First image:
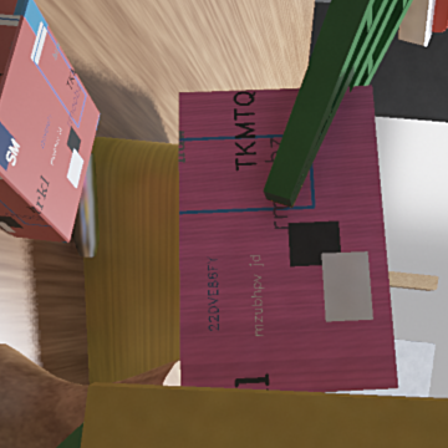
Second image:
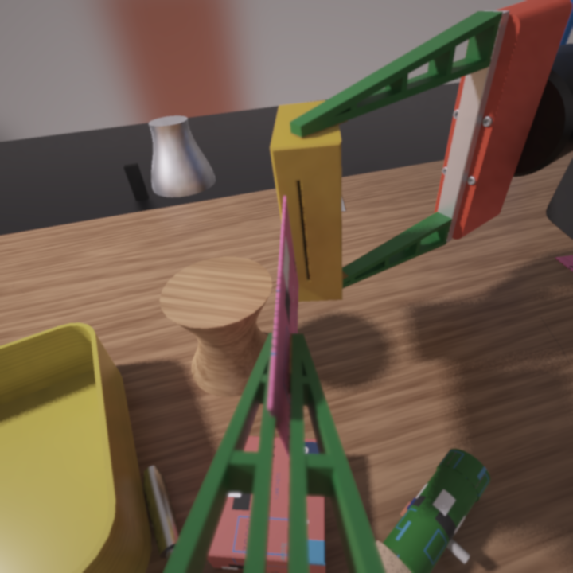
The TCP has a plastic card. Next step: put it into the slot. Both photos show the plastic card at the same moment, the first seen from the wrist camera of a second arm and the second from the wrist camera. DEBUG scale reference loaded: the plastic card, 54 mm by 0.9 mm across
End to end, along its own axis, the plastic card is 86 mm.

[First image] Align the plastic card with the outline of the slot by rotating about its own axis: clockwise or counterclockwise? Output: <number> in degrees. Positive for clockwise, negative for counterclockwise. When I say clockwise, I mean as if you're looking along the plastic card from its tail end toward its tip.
0.0

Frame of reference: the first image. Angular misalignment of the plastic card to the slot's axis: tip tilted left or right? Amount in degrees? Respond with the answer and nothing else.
5.4 degrees right

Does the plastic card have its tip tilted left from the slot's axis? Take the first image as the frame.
no

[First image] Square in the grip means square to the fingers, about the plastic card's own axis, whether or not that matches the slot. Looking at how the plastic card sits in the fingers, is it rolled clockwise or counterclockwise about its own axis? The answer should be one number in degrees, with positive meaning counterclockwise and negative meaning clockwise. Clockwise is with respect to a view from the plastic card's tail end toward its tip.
8.3

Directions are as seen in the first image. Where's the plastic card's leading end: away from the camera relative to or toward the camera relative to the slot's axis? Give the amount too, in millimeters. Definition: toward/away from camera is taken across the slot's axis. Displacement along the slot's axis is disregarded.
5.6 mm away

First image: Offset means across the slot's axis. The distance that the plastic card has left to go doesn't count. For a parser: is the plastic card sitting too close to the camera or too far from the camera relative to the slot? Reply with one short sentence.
It is too far from the camera.
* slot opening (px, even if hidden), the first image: (300,402)
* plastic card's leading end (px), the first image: (290,393)
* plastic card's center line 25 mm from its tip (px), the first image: (285,297)
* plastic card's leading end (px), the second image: (292,245)
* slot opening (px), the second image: (304,236)
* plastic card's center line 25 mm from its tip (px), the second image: (290,287)
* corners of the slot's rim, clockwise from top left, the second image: (297,183), (300,183), (309,278), (307,279)
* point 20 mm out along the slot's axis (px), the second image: (303,265)
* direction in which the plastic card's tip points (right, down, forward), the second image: [0.03, -0.76, 0.64]
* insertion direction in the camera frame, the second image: [0.05, -0.70, 0.71]
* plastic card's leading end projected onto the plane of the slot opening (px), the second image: (292,242)
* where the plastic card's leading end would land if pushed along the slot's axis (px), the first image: (289,404)

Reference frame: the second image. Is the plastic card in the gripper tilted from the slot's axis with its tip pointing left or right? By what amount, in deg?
0.8 degrees left
